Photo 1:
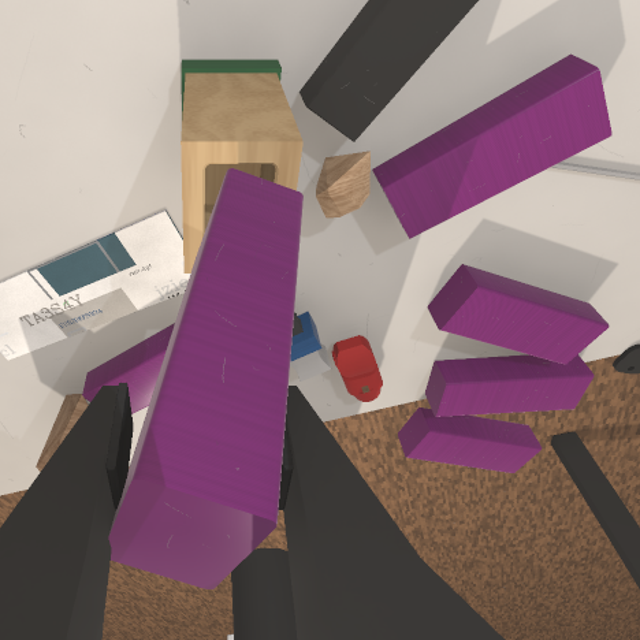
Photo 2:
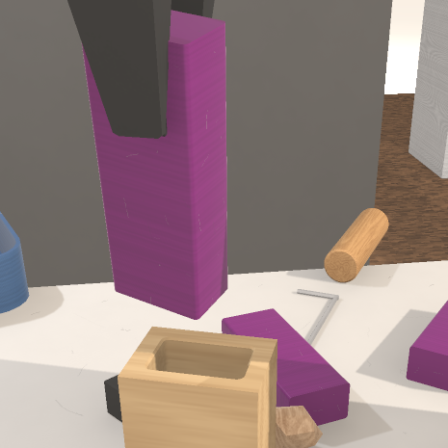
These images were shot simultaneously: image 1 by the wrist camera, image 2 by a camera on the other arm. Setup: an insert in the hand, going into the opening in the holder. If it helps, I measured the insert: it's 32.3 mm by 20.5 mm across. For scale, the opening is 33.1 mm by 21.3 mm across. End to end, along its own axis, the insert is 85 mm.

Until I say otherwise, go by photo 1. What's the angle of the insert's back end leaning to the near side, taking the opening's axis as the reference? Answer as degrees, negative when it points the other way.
-1
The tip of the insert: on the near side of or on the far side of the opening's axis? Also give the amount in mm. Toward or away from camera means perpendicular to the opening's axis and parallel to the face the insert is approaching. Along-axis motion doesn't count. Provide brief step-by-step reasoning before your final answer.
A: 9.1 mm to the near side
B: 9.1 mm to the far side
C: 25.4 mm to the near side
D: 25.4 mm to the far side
Photo 1: leading end at (245, 230), opening at (238, 213)
Photo 2: leading end at (171, 288), opening at (201, 357)
Let g be the gap along the axis, d the offset away from photo 1's camera, and s the offset to the right in photo 1
s ≈ 1.7 mm
In photo 1 it looks 4.6 mm out along the axis: 0.5 g + 0.87 d - 0.01 s = 4.6
In photo 2 it looks 23.0 mm out along the axis: 0.86 g - 0.07 d + 0.51 s = 23.0
Solving: g = 25.0 mm, d = -9.1 mm
Answer: A
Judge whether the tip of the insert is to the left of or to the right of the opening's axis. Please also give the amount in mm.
right, 1.7 mm
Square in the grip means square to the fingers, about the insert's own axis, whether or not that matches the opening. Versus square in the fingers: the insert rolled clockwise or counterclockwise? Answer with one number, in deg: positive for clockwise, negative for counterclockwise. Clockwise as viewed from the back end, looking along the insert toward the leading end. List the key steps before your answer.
Across its leading end, its midline runs from (209, 217) to (281, 242)
Square in the fingers, that would run from (208, 226) to (283, 234)
So it's rolled about 16° clockwise
Answer: 16
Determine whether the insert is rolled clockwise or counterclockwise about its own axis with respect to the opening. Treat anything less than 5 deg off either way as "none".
clockwise
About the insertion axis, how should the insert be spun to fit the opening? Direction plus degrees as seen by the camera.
CCW 16°
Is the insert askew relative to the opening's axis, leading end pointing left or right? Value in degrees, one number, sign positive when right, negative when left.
11
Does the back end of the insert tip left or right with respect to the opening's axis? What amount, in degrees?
left, 11 deg
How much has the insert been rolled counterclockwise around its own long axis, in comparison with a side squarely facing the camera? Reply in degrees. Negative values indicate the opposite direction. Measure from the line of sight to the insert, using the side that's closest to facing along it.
-9
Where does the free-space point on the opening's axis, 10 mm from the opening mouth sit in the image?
(239, 230)
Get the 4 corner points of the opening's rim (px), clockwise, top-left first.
(205, 164), (276, 164), (266, 256), (204, 256)
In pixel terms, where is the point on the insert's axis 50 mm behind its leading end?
(215, 370)
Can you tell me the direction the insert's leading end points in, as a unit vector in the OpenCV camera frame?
[0.19, -0.68, 0.71]
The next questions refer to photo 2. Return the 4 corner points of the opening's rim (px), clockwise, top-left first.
(164, 337), (254, 347), (241, 378), (145, 367)
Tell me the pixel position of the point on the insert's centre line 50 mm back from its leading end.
(161, 147)
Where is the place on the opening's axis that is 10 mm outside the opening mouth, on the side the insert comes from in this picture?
(200, 331)
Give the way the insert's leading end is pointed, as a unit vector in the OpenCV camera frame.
[-0.03, 0.75, 0.66]
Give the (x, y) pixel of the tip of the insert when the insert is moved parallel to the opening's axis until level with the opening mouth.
(175, 354)
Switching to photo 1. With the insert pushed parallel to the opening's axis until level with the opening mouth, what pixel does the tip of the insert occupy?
(240, 187)
